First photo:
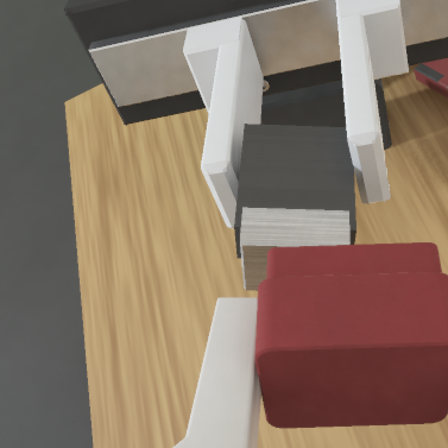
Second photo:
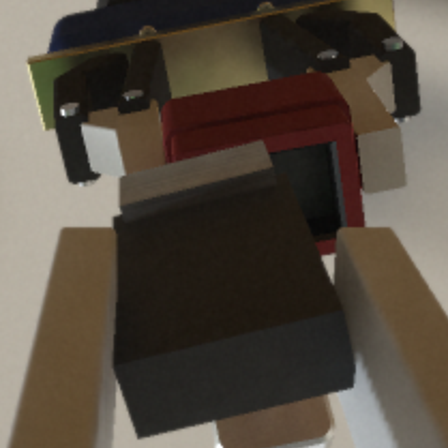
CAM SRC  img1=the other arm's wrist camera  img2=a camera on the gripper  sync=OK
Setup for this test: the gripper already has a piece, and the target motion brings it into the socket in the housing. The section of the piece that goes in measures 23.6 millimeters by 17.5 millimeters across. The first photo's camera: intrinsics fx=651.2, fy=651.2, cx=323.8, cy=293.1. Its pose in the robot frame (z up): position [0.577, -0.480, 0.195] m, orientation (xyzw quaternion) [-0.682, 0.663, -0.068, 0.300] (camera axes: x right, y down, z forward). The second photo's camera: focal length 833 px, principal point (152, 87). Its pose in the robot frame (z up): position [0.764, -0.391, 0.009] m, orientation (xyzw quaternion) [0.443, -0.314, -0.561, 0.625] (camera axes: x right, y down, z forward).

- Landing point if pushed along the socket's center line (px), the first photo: (294, 312)

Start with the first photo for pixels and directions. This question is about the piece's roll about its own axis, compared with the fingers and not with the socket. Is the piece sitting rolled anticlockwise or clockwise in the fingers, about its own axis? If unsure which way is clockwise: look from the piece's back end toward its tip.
Anticlockwise
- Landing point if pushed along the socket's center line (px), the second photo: (198, 172)

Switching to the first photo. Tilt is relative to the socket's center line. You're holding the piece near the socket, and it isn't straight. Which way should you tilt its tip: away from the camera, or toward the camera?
toward

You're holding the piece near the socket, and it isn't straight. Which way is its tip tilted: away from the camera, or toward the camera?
away

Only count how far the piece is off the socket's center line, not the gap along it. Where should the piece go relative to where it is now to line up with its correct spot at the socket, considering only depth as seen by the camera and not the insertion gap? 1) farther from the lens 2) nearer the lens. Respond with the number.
2

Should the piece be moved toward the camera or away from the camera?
toward the camera
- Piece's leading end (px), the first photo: (294, 270)
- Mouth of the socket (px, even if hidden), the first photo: (351, 286)
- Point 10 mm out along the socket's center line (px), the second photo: (280, 229)

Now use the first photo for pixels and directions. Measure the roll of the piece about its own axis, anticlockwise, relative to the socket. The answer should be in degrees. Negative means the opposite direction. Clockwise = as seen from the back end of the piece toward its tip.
4

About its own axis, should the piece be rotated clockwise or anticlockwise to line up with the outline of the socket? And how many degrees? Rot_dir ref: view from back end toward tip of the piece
Clockwise, 4 degrees
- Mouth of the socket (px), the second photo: (272, 202)
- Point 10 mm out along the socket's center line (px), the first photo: (349, 249)

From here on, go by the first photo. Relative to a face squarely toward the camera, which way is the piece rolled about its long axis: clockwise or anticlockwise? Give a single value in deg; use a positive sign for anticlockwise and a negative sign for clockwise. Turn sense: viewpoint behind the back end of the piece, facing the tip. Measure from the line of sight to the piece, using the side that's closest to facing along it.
0
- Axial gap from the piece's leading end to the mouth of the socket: 0.0118 m
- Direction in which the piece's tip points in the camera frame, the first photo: [0.00, 0.82, -0.58]

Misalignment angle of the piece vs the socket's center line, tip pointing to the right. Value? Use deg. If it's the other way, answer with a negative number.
-1
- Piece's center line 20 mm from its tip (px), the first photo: (296, 204)
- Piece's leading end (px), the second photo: (202, 202)

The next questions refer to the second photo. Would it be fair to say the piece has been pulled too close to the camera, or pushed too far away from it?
pulled

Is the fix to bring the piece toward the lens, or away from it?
Away from the lens, 9.1 mm.
